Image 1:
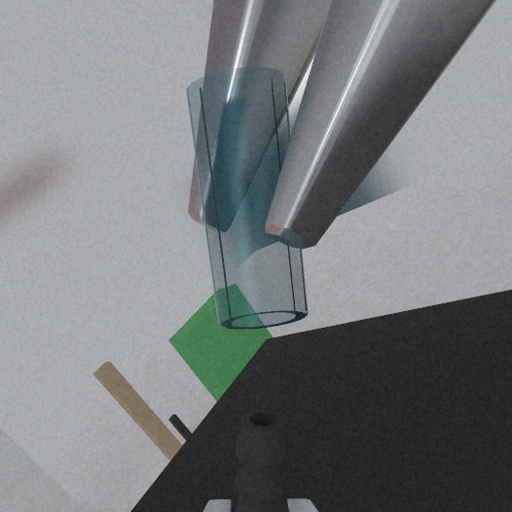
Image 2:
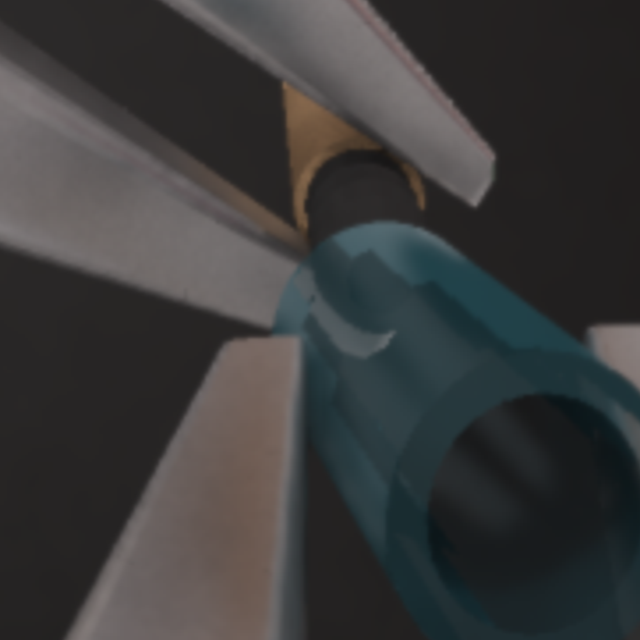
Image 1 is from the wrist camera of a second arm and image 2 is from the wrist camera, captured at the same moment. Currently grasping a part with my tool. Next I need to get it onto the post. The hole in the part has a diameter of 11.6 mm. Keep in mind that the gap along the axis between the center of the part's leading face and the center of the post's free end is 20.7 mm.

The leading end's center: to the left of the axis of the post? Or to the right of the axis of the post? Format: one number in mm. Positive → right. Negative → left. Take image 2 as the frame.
-1.0
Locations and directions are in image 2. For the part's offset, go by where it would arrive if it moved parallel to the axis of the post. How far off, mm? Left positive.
1.0 mm
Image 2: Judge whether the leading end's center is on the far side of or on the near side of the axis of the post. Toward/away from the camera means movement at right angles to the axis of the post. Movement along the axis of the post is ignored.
near side
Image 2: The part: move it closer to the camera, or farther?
Farther
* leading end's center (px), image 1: (263,319)
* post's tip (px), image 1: (264,419)
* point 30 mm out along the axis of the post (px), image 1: (267,264)
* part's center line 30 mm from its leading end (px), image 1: (241,138)
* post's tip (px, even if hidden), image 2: (380,281)
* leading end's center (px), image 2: (379,334)
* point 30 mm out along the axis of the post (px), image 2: (412,403)
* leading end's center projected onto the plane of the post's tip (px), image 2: (362,259)
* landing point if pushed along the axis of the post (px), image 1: (261,425)
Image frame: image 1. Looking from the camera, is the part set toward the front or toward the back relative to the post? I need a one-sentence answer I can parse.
It is set toward the front.
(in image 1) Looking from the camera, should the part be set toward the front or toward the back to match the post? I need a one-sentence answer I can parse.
It should be set toward the back.
